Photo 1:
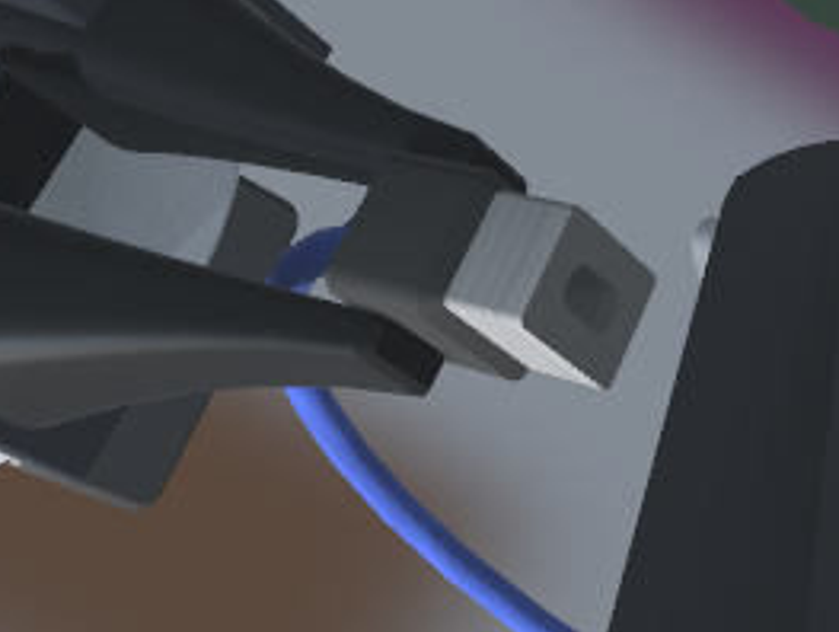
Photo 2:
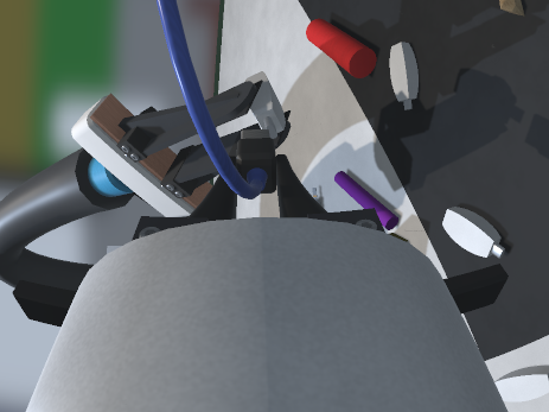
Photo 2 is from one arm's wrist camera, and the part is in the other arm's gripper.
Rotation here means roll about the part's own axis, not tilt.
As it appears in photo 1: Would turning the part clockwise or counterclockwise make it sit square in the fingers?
Clockwise

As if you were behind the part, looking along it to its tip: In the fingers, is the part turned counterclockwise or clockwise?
Counterclockwise

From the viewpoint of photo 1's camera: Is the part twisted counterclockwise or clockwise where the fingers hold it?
Counterclockwise
